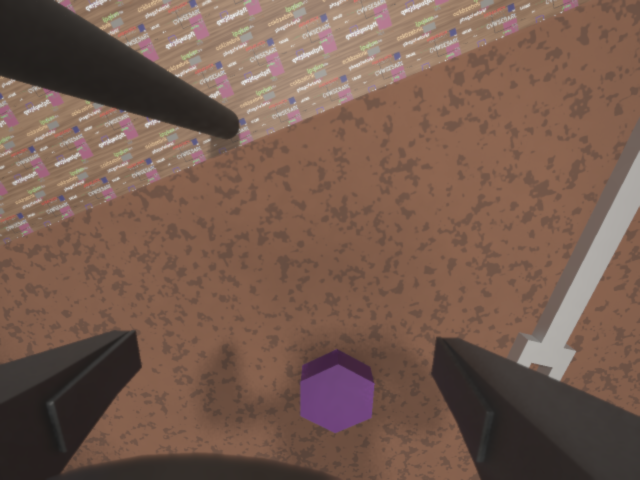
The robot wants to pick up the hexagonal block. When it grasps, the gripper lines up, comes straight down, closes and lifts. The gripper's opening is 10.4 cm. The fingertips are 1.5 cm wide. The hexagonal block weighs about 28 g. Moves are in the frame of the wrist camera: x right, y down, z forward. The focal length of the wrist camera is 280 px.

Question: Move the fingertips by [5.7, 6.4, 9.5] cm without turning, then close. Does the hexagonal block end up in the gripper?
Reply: No.

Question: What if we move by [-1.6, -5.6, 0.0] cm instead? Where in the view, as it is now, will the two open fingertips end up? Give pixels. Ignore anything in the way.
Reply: [95, 191] and [388, 197]

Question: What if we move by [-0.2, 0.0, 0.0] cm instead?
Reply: [132, 348] and [426, 355]

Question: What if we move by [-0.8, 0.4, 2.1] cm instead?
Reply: [152, 339] and [394, 345]
